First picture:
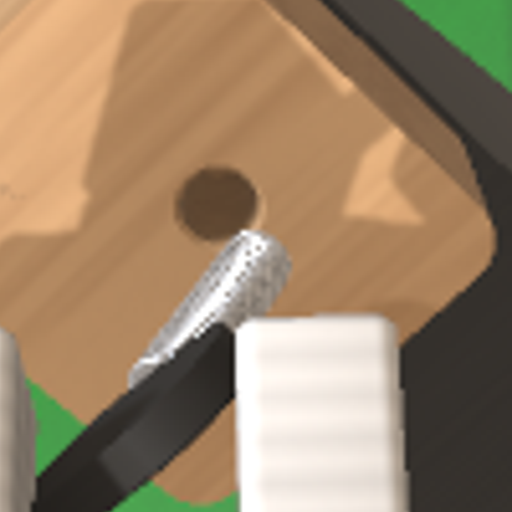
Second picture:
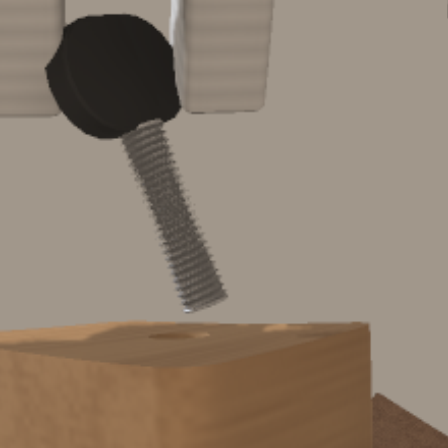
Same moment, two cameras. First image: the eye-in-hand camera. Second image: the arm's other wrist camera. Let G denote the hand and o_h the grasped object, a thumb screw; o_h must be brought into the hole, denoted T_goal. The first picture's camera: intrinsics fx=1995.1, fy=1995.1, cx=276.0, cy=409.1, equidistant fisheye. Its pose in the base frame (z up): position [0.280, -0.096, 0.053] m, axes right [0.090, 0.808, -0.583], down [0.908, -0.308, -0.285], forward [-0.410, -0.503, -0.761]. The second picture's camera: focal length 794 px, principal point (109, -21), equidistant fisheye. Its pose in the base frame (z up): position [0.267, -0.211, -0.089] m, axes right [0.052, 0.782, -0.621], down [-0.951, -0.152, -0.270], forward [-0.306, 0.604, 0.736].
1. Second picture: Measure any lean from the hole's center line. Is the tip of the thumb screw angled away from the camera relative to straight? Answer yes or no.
yes

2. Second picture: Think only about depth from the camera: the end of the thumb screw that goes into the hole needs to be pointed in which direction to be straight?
Toward the camera

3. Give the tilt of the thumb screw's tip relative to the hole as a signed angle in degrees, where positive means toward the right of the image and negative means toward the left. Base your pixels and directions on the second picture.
+18°

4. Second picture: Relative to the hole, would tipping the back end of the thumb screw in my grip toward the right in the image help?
Yes

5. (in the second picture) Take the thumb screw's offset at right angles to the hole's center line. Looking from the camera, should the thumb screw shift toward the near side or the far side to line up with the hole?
Far side

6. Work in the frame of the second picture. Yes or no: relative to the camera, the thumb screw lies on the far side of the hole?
No
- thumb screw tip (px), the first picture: (258, 261)
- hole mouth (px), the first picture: (219, 208)
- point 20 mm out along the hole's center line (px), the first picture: (222, 330)
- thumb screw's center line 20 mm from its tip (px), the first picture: (162, 394)
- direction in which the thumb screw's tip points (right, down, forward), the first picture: [0.28, -0.47, 0.84]
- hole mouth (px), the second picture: (178, 335)
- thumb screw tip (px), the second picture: (206, 305)
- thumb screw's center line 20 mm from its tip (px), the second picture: (138, 124)
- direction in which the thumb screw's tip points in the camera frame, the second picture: [0.34, 0.89, -0.29]
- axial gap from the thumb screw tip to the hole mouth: 3.3 mm
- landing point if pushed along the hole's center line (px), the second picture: (207, 336)
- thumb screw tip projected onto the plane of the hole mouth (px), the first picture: (257, 242)
